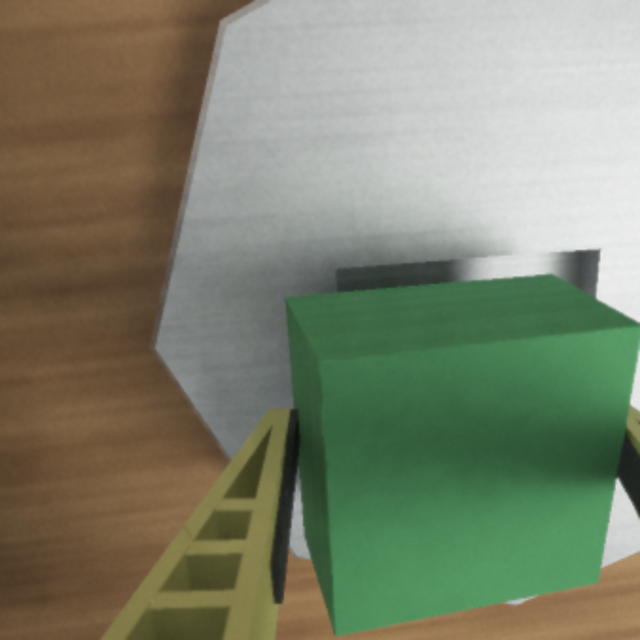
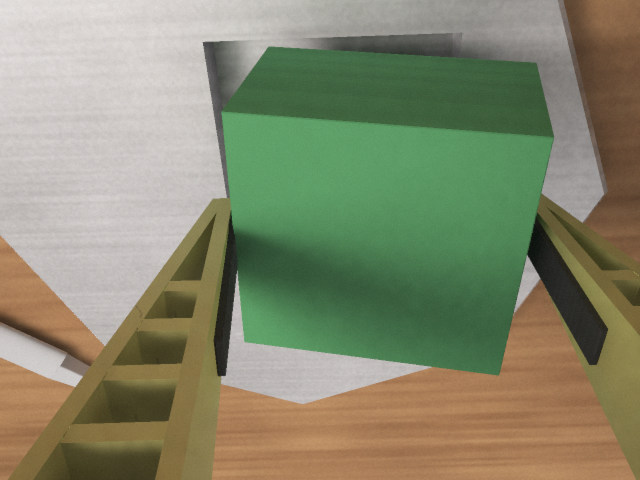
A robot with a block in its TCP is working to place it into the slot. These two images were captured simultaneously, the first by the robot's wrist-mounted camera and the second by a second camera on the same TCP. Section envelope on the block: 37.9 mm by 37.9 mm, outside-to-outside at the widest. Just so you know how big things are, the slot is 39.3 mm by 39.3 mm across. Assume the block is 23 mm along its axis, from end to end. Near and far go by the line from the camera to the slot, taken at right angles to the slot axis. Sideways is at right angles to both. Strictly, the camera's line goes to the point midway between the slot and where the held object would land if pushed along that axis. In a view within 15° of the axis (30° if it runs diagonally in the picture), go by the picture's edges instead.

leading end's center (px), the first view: (421, 410)
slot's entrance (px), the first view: (469, 383)
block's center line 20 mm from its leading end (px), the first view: (471, 477)
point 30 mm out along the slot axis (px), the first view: (521, 476)
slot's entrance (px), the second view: (335, 151)
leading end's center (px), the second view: (390, 170)
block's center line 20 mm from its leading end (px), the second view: (376, 243)
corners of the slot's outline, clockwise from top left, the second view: (202, 41), (462, 32), (443, 240), (234, 245)
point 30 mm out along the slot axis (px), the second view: (335, 263)
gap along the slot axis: 0.0075 m
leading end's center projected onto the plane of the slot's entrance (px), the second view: (387, 147)
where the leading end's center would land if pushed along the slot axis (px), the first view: (414, 391)

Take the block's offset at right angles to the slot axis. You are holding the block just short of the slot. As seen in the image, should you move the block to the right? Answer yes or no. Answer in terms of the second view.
No

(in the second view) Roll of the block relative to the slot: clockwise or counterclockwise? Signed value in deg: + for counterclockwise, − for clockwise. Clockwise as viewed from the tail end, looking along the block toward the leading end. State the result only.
-2

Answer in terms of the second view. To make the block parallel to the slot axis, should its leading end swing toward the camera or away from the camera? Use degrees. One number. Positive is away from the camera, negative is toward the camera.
-2

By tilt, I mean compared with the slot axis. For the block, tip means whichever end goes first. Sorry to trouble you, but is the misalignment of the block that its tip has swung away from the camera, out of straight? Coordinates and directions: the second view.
Yes

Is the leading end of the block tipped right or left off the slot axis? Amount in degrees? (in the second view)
right, 9°

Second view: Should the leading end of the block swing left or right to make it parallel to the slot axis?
left
